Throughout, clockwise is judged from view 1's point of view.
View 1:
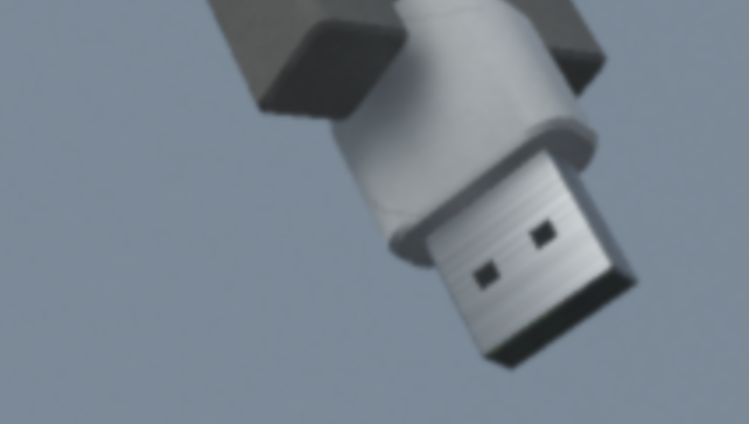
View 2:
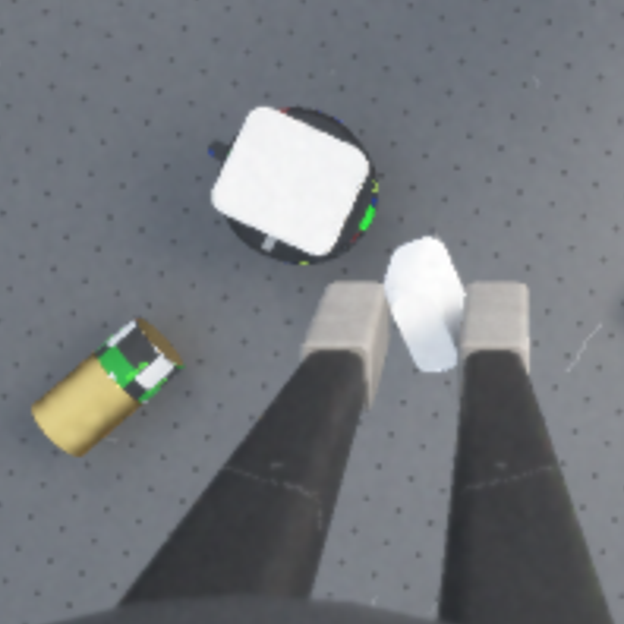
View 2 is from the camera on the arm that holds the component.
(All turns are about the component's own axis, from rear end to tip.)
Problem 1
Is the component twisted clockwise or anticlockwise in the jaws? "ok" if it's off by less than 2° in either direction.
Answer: clockwise
